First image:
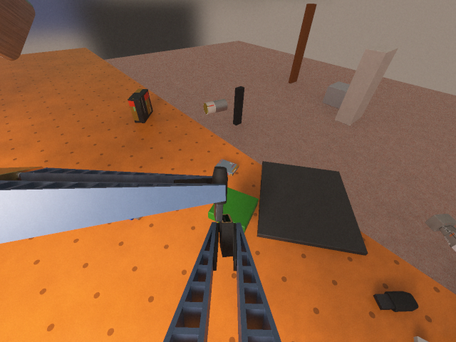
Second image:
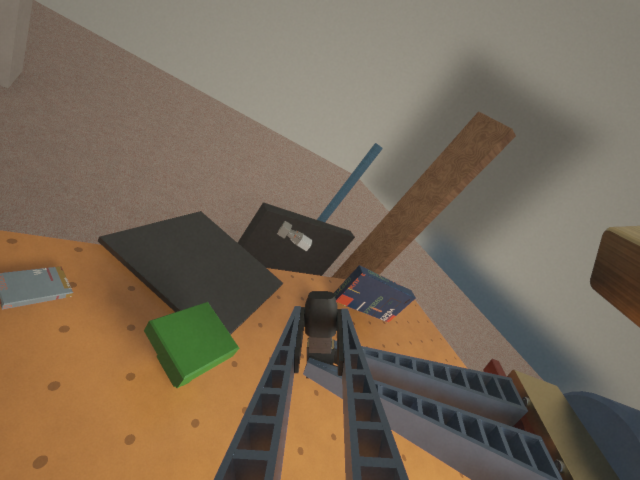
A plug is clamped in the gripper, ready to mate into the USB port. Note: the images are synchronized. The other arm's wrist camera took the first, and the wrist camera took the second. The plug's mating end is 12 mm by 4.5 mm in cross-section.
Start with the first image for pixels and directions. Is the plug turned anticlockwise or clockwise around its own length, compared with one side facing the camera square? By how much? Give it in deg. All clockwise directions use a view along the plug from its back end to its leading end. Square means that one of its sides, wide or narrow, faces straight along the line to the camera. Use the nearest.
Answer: 8° anticlockwise

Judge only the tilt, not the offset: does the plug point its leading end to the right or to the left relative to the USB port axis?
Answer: left

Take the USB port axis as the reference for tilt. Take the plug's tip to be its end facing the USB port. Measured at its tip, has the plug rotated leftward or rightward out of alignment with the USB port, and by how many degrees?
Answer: Leftward, 4°

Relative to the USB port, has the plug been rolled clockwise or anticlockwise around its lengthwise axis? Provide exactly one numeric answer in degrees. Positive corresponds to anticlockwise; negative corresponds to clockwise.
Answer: 0

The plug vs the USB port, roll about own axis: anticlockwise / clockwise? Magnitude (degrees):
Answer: 0°

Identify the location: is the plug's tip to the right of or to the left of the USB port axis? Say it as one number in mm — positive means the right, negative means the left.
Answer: -5

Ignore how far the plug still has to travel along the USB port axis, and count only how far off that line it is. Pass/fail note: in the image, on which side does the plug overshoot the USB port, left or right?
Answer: Left

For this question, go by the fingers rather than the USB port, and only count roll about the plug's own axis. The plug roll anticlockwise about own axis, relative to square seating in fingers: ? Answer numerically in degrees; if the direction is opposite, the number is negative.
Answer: 0
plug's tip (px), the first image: (217, 218)
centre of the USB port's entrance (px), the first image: (225, 218)
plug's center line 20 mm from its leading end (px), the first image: (219, 189)
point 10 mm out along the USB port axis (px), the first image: (225, 204)
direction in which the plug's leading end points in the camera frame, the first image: [-0.05, 0.99, 0.14]
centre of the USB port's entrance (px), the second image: (320, 343)
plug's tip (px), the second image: (319, 350)
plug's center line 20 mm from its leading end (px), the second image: (320, 319)
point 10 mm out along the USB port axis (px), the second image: (321, 329)
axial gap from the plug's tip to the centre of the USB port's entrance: 0 mm
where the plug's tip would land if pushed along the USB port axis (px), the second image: (319, 350)
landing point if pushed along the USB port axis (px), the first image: (217, 218)

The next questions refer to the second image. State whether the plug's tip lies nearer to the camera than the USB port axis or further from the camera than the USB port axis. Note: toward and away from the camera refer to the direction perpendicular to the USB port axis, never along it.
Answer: nearer

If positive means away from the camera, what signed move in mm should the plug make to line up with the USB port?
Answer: +5 mm

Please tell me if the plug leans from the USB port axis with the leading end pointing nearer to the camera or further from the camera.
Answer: nearer
